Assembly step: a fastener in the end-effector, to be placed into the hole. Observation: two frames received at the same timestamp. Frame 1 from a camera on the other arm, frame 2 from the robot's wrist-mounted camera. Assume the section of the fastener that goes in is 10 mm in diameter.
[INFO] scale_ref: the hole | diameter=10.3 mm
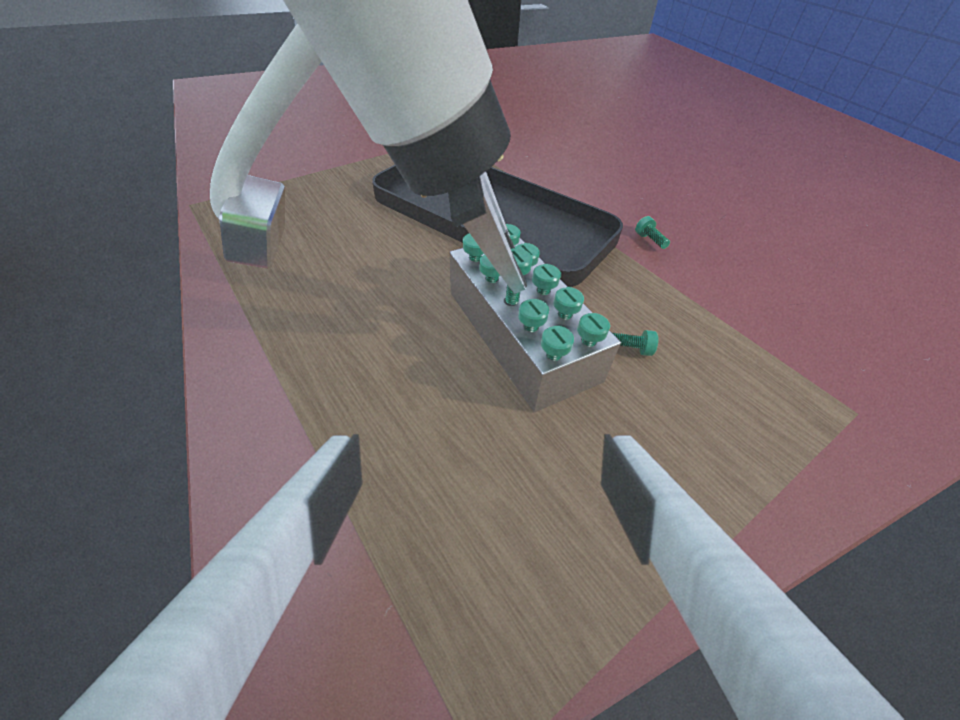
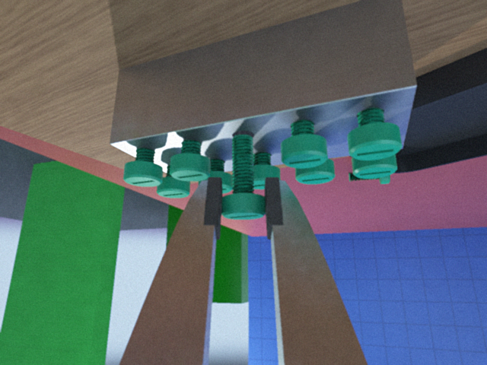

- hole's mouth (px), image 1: [510, 301]
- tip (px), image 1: [512, 300]
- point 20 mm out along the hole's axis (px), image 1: [513, 278]
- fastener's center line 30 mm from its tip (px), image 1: [516, 264]
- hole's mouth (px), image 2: [243, 135]
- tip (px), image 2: [242, 138]
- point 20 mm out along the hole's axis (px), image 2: [243, 177]
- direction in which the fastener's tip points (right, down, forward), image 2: [-0.01, -0.96, 0.28]
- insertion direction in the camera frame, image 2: [0.00, -0.96, 0.29]
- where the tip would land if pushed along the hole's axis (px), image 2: [242, 136]
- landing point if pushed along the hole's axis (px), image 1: [512, 301]
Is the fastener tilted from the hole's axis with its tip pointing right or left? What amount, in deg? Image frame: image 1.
0°
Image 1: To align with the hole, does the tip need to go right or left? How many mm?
left, 1.0 mm
